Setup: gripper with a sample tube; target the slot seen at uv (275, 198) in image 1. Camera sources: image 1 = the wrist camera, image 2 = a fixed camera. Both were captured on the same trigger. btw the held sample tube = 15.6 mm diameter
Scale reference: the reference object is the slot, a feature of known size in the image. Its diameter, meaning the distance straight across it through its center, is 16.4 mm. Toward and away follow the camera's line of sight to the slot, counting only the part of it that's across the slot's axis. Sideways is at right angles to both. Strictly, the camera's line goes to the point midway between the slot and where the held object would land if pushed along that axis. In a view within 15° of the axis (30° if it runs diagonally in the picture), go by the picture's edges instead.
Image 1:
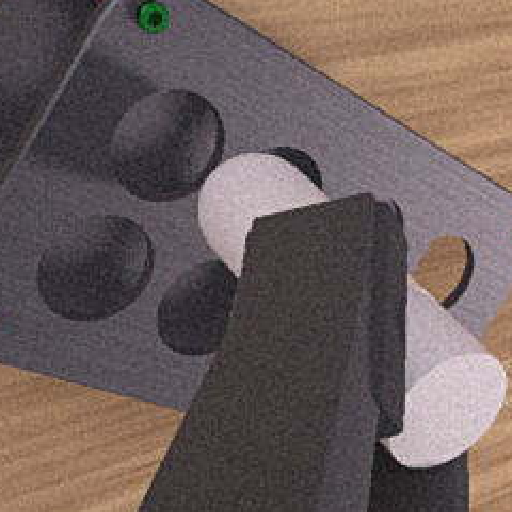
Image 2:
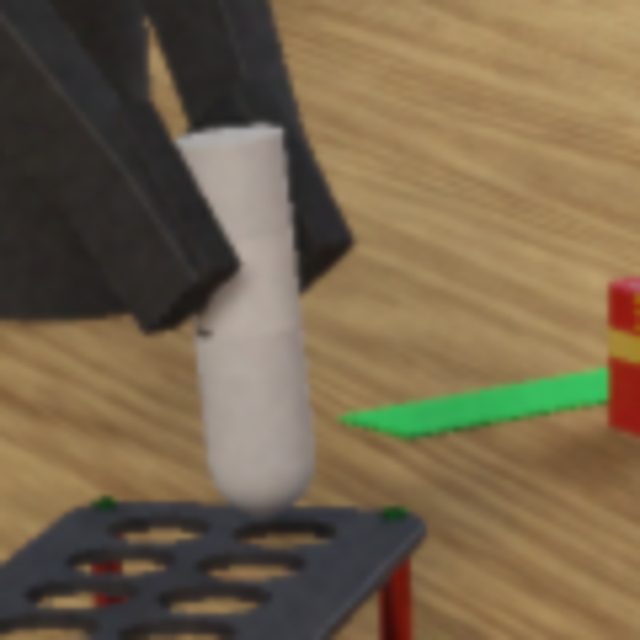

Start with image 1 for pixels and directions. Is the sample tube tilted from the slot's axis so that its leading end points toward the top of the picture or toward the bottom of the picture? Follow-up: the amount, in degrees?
Up, 5°

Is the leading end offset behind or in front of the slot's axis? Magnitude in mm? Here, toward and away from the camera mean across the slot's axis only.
In front, 11.1 mm

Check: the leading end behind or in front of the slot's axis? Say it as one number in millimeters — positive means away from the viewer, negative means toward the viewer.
-11.1
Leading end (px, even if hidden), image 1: (232, 184)
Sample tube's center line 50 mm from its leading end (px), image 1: (429, 391)
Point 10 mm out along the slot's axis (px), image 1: (310, 225)
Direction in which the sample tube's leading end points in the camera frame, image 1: [-0.60, -0.54, 0.59]
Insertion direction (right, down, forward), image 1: [-0.64, -0.47, 0.60]
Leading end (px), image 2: (267, 512)
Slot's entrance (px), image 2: (250, 564)
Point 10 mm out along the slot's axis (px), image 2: (248, 496)
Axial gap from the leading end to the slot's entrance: 5.0 mm
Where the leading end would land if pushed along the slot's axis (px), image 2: (268, 545)
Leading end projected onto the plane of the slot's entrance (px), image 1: (215, 171)

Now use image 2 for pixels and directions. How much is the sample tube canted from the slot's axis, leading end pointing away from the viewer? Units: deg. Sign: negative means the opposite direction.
-1

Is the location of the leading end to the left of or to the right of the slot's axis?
Right

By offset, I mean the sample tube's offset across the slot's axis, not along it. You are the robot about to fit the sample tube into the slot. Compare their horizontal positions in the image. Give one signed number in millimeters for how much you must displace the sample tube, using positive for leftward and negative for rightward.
+2.7 mm
